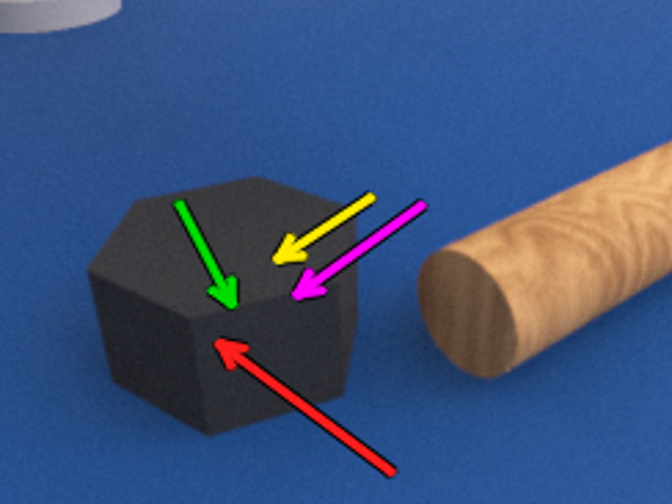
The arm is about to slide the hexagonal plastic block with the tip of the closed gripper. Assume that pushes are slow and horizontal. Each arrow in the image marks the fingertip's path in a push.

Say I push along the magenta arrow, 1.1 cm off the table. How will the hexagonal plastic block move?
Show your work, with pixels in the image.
The push goes from (421, 205) to (298, 294).
In the image, it goes mostly left.
The center of mass is at (235, 294). Projected to the push's height, it's at (237, 312).
The push's line passes below the center of mass.
Pushing left, below the center of mass, turns it clockwise.
Answer: It slides, and turns clockwise by about 10° (seen from above).
